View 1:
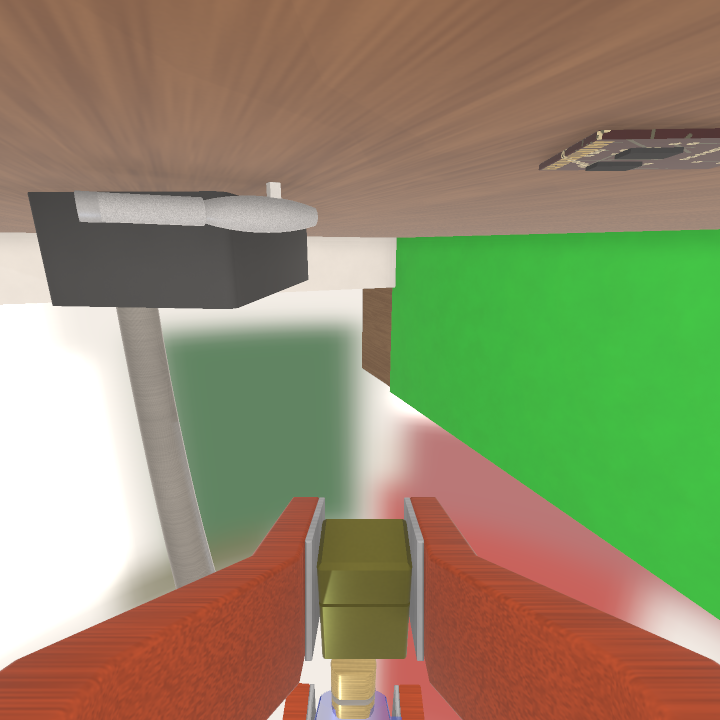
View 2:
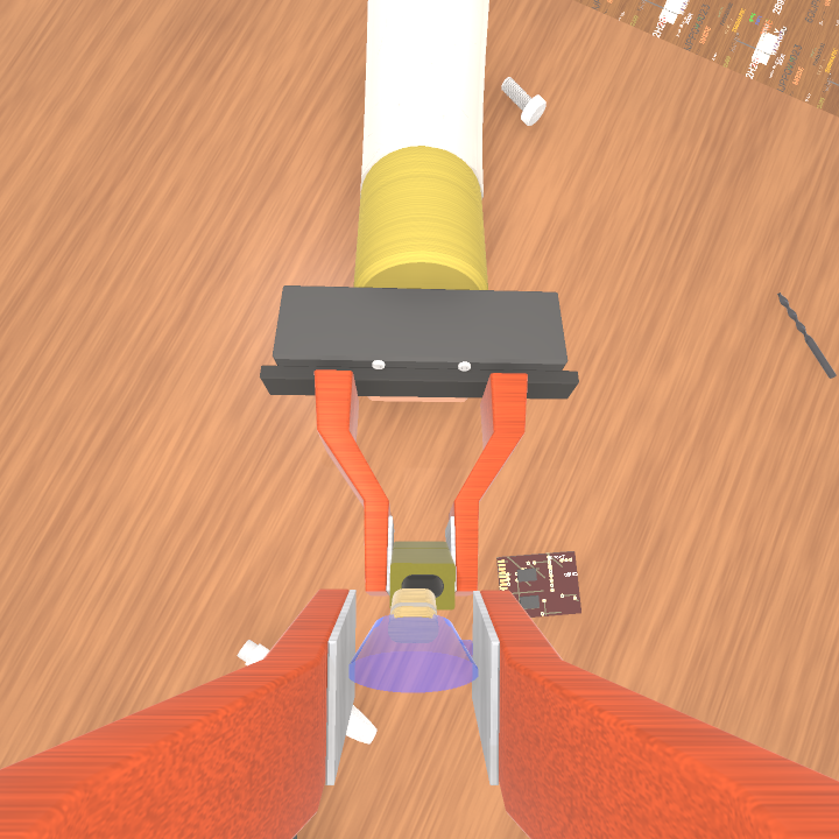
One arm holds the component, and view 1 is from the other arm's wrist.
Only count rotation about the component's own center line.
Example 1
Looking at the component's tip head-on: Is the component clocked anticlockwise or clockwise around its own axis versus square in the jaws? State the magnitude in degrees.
0 deg
